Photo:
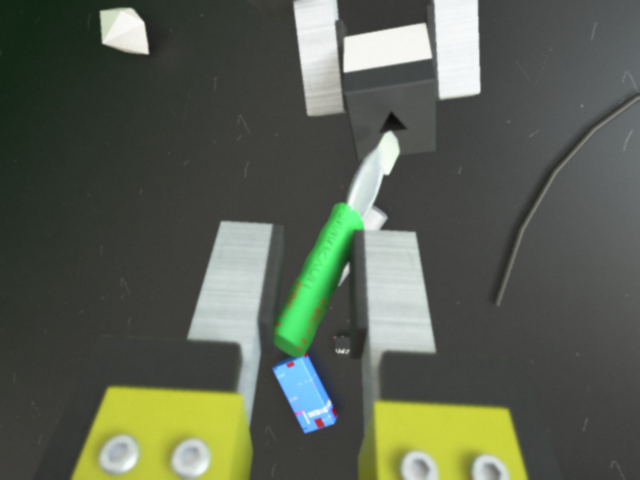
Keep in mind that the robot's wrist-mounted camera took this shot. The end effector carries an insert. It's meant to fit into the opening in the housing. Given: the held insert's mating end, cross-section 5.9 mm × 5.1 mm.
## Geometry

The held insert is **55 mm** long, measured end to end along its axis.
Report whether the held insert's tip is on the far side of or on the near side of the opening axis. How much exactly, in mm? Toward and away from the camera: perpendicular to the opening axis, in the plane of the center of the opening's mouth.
0.8 mm to the near side
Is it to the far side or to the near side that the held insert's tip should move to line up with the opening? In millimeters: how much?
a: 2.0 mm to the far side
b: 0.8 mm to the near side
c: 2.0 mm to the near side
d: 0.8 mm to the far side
d
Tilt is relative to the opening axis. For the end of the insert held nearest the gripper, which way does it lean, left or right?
left
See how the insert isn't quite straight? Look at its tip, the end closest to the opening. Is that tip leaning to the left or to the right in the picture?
Right
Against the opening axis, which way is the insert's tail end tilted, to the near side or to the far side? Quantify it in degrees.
1° to the far side
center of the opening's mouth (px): [392, 124]
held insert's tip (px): [391, 135]
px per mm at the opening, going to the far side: 3.2
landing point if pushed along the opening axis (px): [390, 122]
